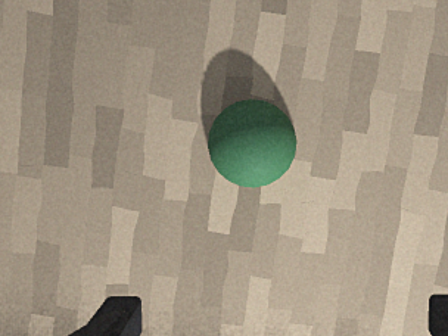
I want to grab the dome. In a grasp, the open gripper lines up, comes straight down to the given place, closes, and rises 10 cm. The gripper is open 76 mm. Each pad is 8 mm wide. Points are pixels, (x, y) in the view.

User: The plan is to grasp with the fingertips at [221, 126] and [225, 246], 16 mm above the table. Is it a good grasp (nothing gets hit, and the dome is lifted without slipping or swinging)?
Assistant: No.
